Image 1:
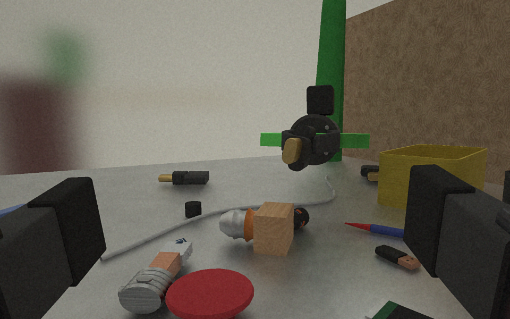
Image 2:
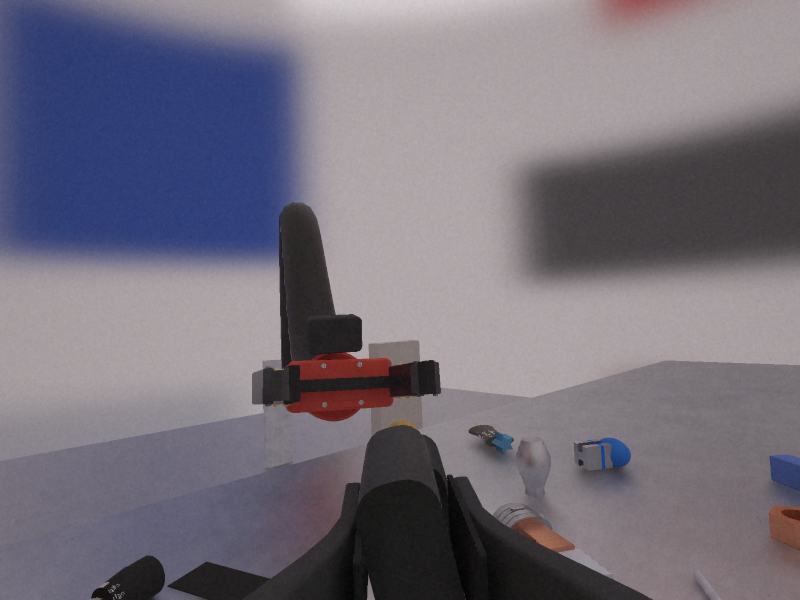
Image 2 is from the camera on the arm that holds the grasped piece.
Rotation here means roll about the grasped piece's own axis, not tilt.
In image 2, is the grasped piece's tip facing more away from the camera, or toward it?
Away
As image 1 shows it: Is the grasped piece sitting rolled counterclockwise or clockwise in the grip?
Clockwise
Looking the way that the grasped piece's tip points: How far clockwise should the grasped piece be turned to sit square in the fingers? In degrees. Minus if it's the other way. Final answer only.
+12
